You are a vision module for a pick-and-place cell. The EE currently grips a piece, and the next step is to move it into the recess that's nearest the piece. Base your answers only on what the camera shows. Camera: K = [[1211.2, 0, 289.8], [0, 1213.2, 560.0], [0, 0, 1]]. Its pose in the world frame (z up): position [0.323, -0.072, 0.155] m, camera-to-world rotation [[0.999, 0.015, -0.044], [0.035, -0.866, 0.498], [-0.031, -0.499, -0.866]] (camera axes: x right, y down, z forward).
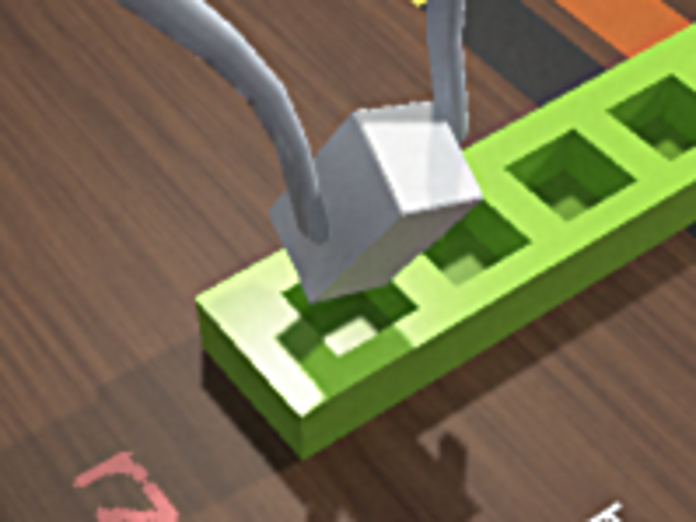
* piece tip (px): (326, 250)
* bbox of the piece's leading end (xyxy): [266, 198, 385, 304]
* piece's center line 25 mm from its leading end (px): (420, 155)
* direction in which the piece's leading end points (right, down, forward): [-0.47, 0.29, 0.83]
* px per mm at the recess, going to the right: 6.4

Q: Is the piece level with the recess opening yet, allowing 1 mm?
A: no
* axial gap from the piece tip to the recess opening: 9.2 mm
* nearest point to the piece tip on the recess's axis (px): (350, 258)
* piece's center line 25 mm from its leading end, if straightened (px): (326, 113)

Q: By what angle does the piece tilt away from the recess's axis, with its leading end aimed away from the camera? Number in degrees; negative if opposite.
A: 10

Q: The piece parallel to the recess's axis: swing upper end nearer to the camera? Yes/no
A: no

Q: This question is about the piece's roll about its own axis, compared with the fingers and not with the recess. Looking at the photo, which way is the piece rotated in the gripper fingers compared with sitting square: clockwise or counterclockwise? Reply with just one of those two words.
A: clockwise

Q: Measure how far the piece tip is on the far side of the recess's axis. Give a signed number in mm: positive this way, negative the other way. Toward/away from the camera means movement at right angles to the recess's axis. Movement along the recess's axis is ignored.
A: 1.6

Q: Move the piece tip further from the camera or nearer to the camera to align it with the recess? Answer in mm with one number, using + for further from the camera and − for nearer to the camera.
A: -1.6

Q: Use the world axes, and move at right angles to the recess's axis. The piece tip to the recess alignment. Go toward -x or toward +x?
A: +x

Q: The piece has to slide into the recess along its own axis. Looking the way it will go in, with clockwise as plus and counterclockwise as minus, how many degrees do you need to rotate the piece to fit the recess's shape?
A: -5°

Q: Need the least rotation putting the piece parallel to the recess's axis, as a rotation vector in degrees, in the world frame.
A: [-9, -30, 0]

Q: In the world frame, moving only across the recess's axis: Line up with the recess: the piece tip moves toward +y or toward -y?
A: -y

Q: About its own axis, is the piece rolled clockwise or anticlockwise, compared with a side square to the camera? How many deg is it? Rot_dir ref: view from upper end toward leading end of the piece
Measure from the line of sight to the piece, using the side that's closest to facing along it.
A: clockwise, 25 deg

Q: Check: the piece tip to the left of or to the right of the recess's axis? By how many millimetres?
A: left, 3.5 mm

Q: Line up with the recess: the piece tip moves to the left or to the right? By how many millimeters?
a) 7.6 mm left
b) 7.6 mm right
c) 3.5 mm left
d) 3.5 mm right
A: d

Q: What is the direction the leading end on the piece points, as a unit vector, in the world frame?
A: [-0.50, 0.15, -0.85]

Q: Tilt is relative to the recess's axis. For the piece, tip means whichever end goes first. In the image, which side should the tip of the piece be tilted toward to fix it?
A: Right

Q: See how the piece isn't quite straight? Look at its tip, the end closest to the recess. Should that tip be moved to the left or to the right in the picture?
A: Right
